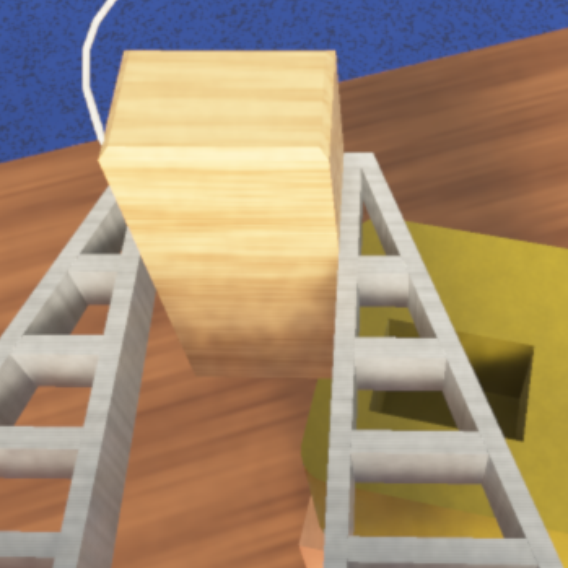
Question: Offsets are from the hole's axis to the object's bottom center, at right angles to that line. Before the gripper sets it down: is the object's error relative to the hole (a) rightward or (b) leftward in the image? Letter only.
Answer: b
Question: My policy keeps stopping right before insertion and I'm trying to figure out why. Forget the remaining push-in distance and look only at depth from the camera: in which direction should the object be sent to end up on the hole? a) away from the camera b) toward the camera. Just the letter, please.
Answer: b
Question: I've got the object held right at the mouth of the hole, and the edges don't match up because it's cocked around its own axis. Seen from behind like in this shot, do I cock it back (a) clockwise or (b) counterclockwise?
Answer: a
